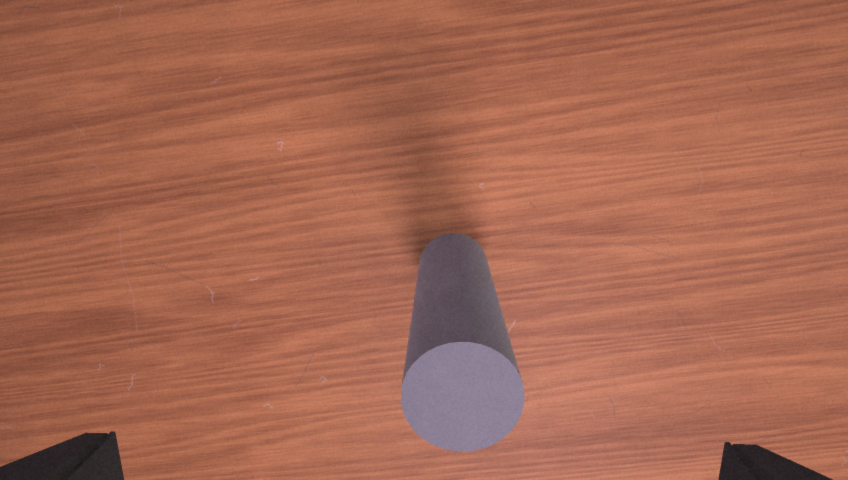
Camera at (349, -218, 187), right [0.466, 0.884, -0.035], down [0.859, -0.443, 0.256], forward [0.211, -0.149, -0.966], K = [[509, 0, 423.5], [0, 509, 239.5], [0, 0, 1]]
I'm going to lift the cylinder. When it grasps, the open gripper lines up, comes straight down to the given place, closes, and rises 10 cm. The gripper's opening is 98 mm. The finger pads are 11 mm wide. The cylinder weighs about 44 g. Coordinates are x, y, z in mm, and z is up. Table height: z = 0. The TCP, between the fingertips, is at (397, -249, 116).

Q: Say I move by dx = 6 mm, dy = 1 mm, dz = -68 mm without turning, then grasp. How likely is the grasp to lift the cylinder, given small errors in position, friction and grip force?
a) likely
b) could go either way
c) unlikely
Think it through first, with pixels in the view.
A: Open fingertips: (275, 321) and (607, 324)
Their height above the table: 48 mm
Way in: clear.
The fingers overlap it by 43 mm from their tips.
Width at the pads: 26 mm
Once gripped, the pads press on it head-on.
Weight: about 44 g
Center of mass: (456, 312), 2 mm horizontally from the middle of where it's gripped
The pads can hold that.
Answer: a

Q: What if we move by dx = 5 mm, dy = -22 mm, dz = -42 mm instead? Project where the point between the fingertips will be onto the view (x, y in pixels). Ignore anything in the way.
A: (355, 399)

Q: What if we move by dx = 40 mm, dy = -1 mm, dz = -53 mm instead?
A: (488, 445)

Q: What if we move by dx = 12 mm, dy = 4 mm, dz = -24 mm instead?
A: (464, 421)
